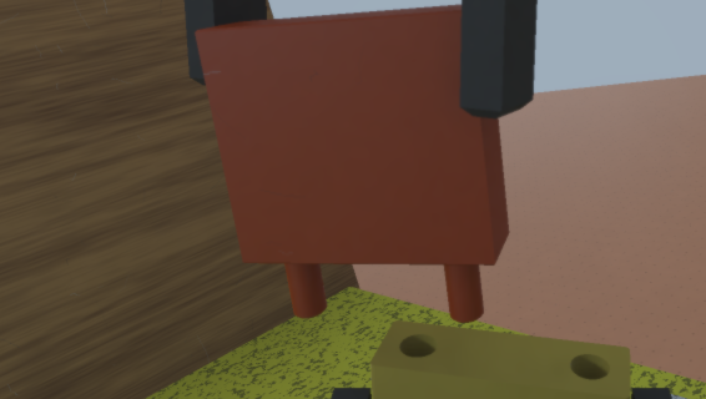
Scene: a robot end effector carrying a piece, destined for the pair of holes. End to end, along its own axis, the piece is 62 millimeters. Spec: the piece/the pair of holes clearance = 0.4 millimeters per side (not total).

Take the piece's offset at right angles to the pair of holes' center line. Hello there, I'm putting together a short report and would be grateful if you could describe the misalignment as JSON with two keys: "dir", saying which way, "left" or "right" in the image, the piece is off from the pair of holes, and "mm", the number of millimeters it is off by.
{"dir": "left", "mm": 23.6}

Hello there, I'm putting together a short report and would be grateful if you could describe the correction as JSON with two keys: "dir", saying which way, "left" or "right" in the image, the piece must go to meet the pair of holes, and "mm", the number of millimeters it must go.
{"dir": "right", "mm": 23.6}

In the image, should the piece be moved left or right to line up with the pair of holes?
Right

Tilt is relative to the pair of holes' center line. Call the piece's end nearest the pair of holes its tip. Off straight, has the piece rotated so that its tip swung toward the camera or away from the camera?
Toward the camera

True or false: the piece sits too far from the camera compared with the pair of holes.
True

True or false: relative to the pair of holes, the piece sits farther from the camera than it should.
True

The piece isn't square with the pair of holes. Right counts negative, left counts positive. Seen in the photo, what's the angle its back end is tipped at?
6°

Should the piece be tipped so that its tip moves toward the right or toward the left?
Its tip should move toward the left.

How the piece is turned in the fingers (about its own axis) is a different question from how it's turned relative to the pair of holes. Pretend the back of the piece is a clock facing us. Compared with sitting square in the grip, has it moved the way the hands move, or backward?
It has moved backward, 13°.

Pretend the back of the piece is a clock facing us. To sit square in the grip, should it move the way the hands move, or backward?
It should move the way the hands move, 13°.

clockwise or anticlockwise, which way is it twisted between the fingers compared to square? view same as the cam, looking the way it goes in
anticlockwise
